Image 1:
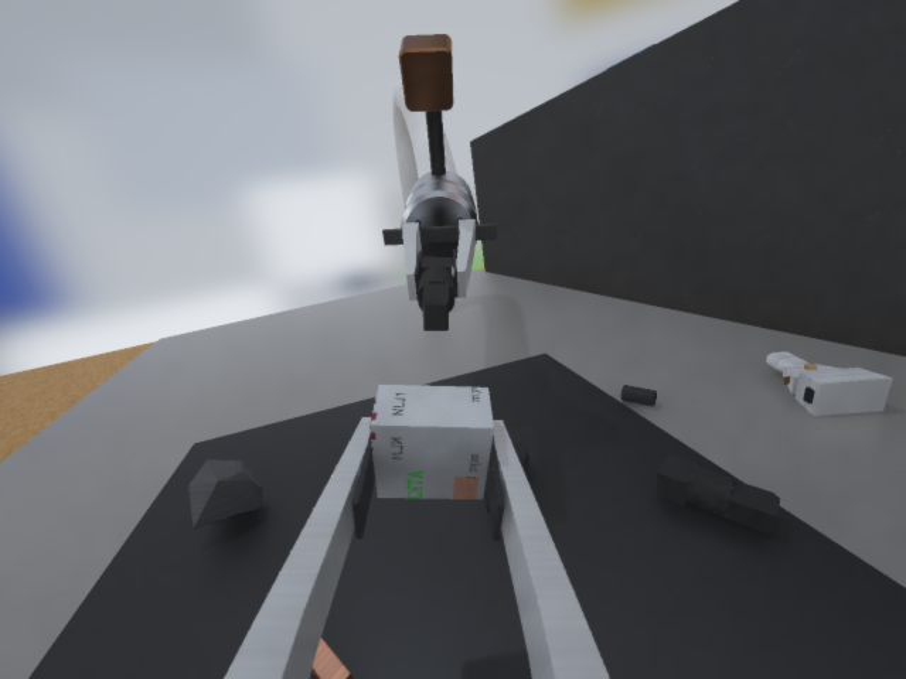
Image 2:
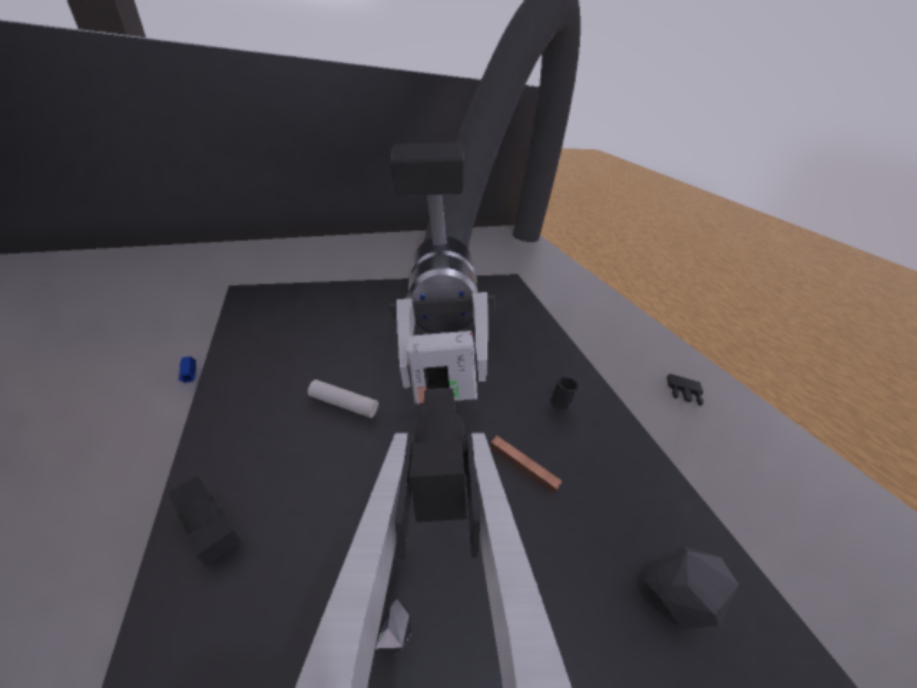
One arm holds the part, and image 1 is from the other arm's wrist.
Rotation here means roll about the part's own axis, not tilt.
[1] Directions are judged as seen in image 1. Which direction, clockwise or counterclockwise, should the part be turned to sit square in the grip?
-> Counterclockwise

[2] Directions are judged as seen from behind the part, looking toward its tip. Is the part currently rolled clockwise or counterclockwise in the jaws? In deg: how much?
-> Counterclockwise, 4 deg

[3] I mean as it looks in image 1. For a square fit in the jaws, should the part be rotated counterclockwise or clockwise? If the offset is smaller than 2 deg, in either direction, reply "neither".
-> Counterclockwise
